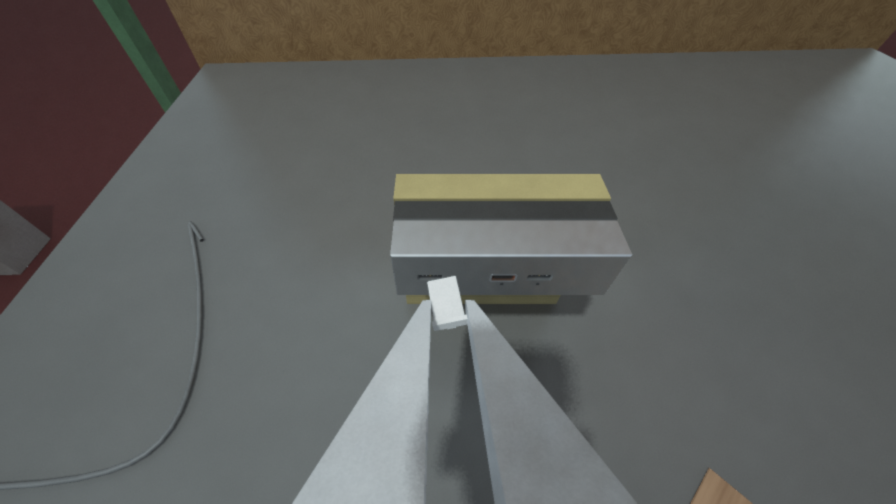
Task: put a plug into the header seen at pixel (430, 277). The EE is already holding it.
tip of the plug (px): (441, 281)
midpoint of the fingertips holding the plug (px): (448, 304)
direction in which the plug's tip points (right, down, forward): [-0.15, -0.78, 0.61]
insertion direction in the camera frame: [0.00, -0.78, 0.62]
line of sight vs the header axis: 55 deg
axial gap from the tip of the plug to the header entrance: 18.6 mm
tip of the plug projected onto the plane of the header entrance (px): (441, 249)

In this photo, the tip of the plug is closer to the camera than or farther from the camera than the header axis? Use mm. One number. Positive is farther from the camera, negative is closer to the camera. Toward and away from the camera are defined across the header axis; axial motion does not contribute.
-24.1

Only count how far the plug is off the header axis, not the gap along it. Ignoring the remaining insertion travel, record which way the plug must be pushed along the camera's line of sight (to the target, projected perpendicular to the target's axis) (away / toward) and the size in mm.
Away, 24.1 mm

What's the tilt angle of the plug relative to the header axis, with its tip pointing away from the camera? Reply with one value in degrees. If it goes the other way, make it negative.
0

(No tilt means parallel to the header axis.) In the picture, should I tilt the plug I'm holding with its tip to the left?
No

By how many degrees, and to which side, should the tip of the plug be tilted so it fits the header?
9° to the right

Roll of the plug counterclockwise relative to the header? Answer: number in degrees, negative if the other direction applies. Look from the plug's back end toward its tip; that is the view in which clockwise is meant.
8
